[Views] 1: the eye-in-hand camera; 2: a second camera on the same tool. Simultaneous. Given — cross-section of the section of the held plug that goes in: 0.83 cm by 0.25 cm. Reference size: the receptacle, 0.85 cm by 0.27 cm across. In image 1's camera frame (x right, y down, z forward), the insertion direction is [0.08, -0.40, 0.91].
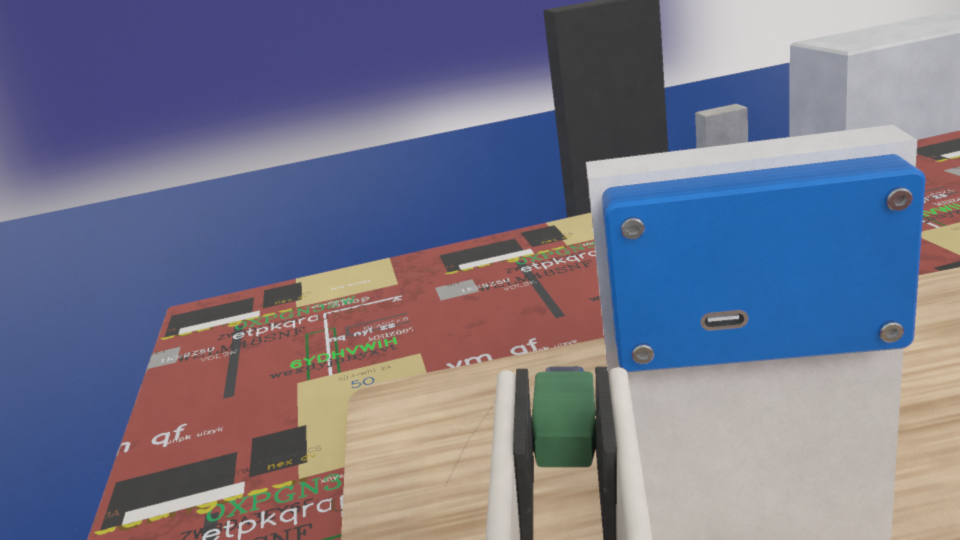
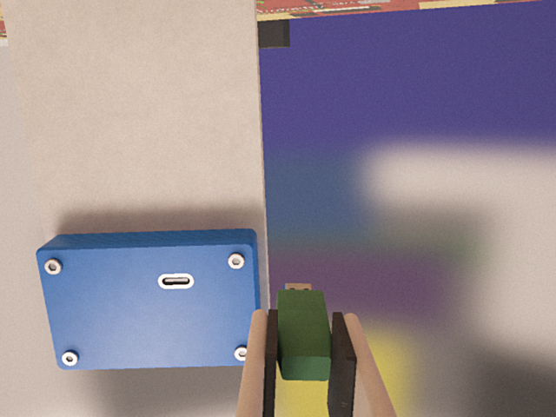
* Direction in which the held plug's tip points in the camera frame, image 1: [0.11, -0.32, 0.94]
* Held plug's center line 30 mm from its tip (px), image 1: (563, 446)
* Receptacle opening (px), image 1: (724, 320)
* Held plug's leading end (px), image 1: (564, 371)
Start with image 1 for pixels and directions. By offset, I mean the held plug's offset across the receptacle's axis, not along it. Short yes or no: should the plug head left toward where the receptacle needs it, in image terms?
No
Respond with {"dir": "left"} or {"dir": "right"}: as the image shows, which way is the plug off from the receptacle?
{"dir": "left"}
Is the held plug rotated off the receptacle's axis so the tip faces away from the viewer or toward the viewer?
Away
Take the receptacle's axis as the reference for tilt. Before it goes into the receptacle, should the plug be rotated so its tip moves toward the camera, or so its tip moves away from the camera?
It should be rotated so its tip moves toward the camera.
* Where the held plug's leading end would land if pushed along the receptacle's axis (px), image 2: (296, 269)
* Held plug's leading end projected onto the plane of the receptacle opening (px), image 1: (563, 345)
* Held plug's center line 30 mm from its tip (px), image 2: (305, 362)
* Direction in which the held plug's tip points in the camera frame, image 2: [-0.01, -0.36, 0.93]
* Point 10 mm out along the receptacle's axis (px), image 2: (167, 297)
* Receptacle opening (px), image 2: (175, 281)
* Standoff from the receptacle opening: 11 mm
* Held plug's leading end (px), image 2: (298, 286)
